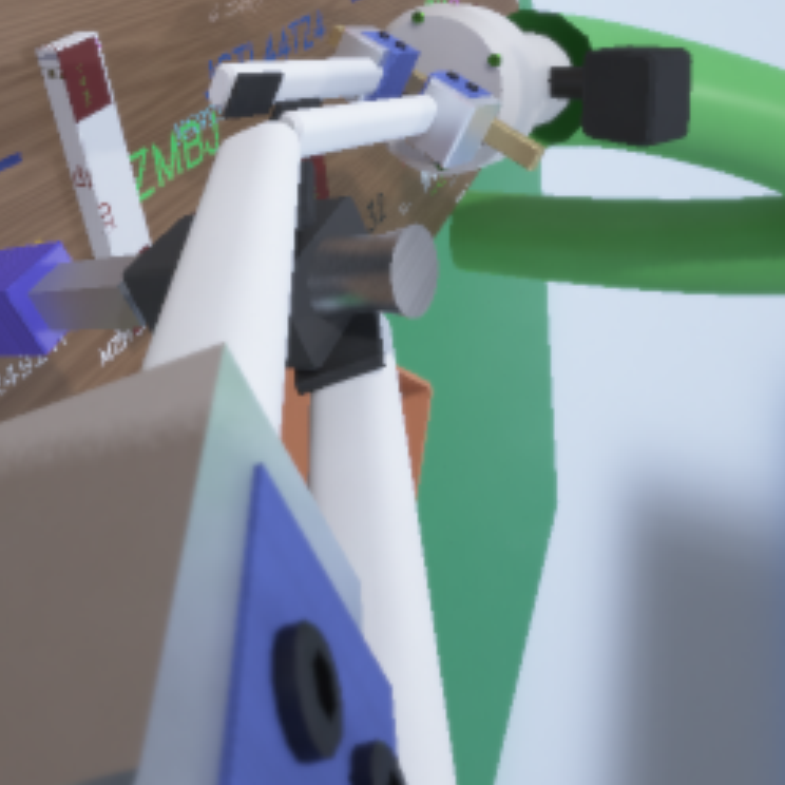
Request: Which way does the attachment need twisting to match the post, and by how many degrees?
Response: Counterclockwise, 4°
